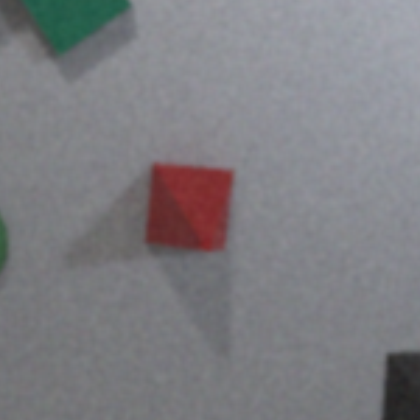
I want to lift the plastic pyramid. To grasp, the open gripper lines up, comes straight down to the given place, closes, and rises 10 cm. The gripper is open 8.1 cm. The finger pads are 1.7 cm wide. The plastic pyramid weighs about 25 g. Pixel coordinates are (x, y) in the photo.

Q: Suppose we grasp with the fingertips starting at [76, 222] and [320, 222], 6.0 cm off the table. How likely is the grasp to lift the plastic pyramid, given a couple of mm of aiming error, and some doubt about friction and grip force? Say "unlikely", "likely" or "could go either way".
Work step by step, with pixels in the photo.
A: Way in: clear.
The fingers overlap it by 0.9 cm from their tips.
Width at the pads: 0.7 cm
Once gripped, the pads press on it about 10° from head-on.
Weight: about 25 g
Center of mass: [193, 216], 0.1 cm horizontally from the middle of where it's gripped
The pads can hold that.
Answer: likely
